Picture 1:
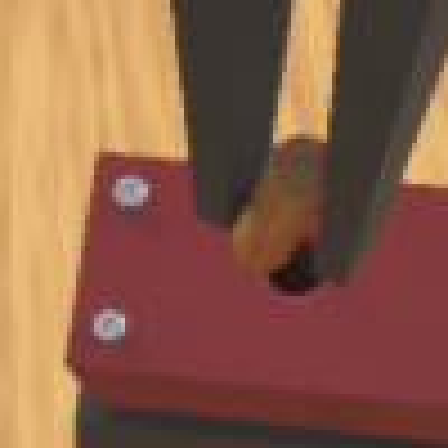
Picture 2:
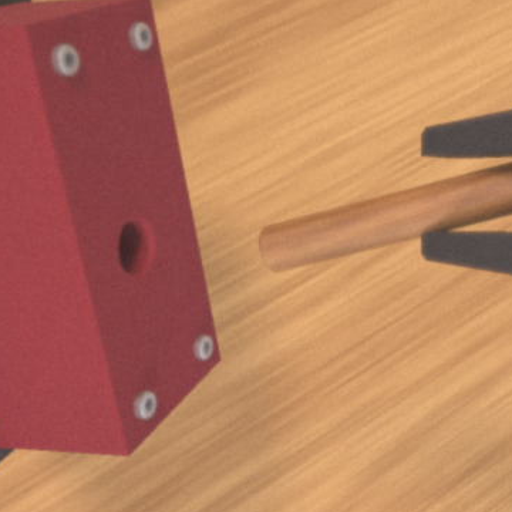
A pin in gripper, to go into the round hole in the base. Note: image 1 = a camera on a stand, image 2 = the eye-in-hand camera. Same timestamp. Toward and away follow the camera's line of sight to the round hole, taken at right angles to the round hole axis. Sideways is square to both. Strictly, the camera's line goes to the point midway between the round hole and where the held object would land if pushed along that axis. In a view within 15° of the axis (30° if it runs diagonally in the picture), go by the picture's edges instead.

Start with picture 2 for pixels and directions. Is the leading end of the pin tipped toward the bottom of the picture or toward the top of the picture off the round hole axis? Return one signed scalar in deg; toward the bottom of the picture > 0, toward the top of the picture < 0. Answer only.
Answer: +13.7

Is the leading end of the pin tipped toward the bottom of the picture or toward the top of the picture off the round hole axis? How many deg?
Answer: Down, 13.7°

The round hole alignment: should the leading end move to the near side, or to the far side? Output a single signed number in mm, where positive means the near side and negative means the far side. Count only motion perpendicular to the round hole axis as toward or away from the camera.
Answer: +3.5

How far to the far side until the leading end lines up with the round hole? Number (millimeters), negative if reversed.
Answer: -3.5

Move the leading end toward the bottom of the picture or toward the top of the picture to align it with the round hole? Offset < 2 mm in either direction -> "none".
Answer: none

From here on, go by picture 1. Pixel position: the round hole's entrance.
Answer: (294, 264)

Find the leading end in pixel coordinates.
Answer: (261, 243)

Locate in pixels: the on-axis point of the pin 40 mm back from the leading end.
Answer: (296, 180)

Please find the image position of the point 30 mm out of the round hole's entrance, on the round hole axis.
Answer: (268, 195)

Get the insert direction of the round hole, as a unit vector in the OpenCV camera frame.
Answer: [0.08, 0.20, 0.98]

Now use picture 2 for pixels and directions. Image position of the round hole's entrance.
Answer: (137, 247)

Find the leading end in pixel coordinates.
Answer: (269, 249)

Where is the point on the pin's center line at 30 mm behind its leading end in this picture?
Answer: (459, 201)

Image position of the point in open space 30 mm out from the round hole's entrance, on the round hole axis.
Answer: (323, 248)

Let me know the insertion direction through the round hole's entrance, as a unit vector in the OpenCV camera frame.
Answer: [-0.97, 0.00, 0.23]

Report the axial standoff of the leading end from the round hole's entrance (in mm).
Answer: 19.9 mm

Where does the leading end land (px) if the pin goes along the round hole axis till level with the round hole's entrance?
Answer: (150, 248)

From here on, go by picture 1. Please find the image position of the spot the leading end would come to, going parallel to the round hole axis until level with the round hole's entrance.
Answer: (279, 286)
